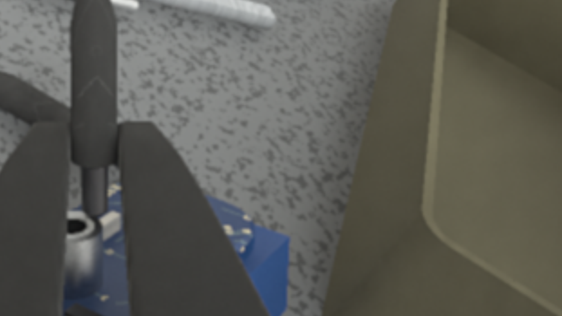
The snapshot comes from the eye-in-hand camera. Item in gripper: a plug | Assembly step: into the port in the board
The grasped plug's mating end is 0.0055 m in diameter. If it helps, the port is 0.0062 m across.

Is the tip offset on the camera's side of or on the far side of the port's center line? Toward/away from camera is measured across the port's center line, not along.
far side
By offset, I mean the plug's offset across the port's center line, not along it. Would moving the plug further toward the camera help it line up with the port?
Yes
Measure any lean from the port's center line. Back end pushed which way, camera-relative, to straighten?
Toward the camera.
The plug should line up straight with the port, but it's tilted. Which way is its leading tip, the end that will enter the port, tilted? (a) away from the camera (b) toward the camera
b
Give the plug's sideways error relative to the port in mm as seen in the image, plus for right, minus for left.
+5 mm
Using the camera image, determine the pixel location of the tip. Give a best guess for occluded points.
(94, 213)
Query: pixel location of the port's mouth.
(72, 226)
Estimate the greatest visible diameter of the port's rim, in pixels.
32
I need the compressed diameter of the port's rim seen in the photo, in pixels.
16
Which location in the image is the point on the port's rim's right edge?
(87, 226)
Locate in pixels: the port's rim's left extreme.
(56, 226)
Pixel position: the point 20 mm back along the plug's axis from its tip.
(94, 116)
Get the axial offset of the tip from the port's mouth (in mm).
0
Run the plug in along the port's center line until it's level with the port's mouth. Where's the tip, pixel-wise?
(94, 215)
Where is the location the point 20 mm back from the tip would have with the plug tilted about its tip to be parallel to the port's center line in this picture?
(93, 120)
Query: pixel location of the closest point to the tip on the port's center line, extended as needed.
(72, 224)
